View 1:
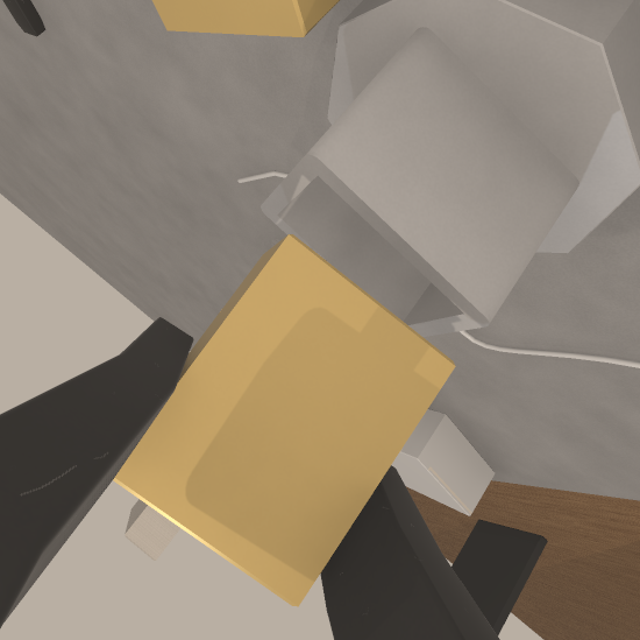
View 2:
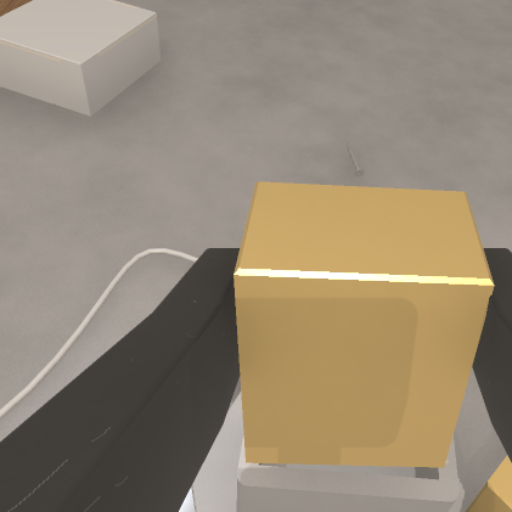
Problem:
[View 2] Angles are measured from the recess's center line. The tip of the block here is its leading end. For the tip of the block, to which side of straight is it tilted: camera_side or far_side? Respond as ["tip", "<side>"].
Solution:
["tip", "camera_side"]
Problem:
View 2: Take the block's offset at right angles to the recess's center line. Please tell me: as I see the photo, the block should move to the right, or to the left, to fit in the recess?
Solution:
To the right
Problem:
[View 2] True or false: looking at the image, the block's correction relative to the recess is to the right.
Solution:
True
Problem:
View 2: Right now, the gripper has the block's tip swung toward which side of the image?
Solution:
Right
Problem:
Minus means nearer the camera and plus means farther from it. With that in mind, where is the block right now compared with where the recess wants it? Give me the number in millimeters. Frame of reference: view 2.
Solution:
-6 mm
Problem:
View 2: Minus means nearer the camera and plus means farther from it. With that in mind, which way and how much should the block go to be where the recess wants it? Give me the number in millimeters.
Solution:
+6 mm
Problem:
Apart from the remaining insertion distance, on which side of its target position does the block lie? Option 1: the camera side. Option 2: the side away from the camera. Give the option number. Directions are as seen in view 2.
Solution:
1
